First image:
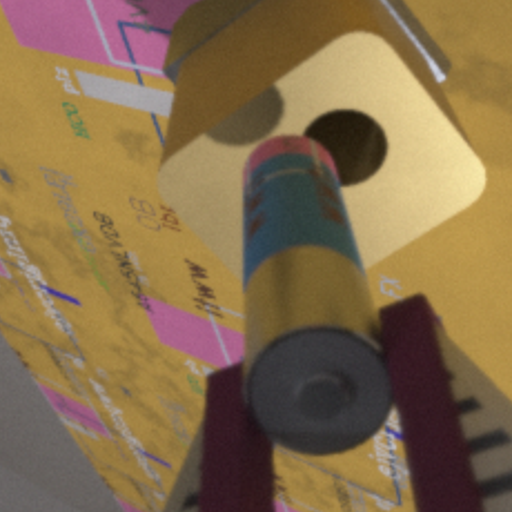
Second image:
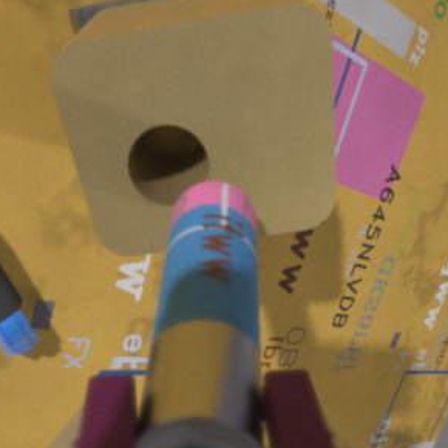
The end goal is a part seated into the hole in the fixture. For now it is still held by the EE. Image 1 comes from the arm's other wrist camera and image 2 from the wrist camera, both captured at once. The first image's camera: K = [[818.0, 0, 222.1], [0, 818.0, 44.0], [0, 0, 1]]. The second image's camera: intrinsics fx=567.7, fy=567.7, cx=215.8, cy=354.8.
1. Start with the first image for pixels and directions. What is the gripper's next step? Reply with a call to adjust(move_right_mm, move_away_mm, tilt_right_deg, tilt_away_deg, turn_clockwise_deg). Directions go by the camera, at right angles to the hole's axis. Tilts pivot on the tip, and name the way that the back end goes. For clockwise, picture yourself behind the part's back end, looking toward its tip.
adjust(11.8, 3.1, -2, 7, 0)
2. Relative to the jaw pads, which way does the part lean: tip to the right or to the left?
left
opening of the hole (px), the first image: (343, 148)
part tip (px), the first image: (288, 177)
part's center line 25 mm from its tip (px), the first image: (297, 236)
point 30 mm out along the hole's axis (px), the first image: (361, 229)
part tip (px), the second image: (214, 219)
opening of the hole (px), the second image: (168, 167)
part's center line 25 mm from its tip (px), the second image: (209, 287)
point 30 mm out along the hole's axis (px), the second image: (164, 220)
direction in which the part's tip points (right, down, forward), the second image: [0.03, -0.69, 0.73]
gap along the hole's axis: 13.9 mm
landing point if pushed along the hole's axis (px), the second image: (212, 195)
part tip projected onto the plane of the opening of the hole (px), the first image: (285, 143)
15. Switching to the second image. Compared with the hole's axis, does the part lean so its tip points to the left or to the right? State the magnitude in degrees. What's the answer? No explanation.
4° right
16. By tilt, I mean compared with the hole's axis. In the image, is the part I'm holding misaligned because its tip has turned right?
Yes
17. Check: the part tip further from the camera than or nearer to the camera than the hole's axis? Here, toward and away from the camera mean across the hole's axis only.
further
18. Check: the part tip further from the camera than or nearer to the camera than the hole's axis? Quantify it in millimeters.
6.9 mm further
